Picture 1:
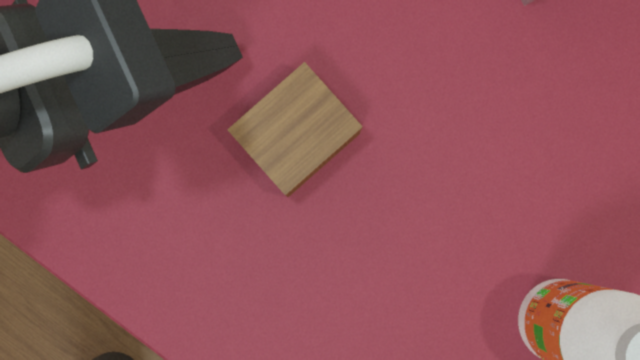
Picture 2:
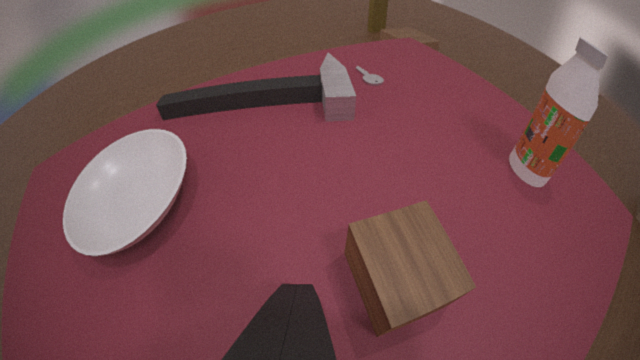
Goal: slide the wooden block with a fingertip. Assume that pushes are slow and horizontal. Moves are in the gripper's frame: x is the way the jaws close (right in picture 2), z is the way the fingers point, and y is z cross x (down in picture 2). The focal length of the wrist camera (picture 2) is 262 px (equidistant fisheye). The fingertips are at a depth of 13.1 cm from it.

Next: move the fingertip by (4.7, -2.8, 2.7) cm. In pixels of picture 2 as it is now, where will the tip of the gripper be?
(378, 233)

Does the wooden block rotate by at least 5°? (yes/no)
yes
